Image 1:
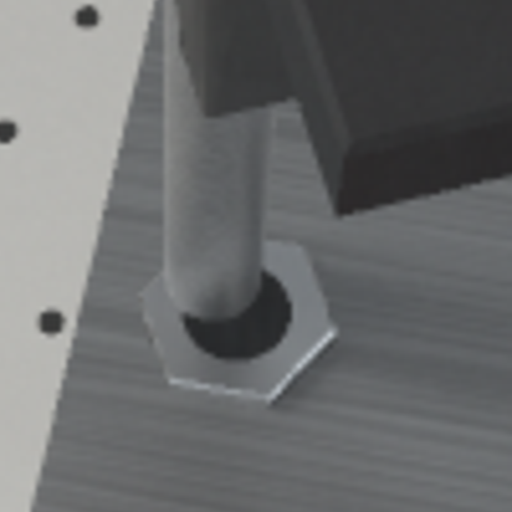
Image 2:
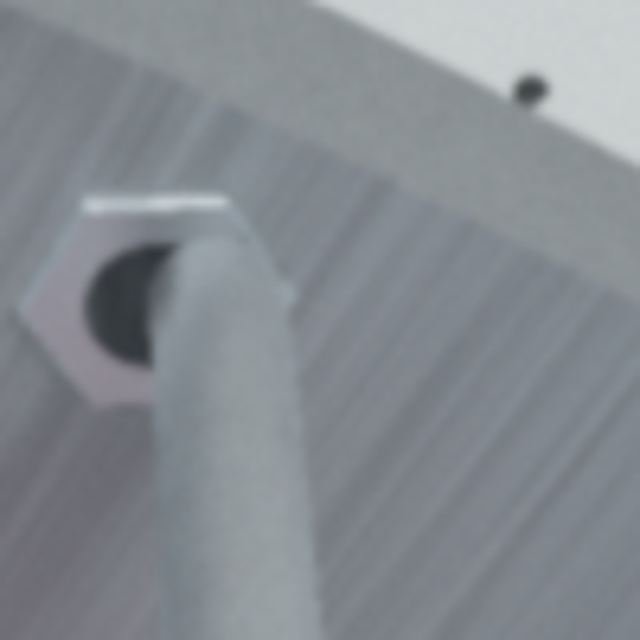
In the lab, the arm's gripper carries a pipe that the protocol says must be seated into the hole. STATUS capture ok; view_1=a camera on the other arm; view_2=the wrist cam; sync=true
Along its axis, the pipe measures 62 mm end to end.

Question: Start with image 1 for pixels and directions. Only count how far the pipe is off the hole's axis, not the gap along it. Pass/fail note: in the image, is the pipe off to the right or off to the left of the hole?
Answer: Off to the left
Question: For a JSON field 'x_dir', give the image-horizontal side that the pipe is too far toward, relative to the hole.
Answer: left
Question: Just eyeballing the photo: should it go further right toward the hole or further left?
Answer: It should go further right.
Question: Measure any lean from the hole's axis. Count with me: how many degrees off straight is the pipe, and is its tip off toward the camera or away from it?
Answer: 2 degrees, away from the camera.
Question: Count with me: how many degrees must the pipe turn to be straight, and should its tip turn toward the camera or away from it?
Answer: 2 degrees, toward the camera.
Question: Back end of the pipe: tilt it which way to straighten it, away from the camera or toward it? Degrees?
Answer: Away from the camera, 2°
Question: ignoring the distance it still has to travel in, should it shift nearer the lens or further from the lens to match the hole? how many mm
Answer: nearer the lens, 4 mm
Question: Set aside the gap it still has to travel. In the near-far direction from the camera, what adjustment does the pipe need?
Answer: Move it nearer the camera.
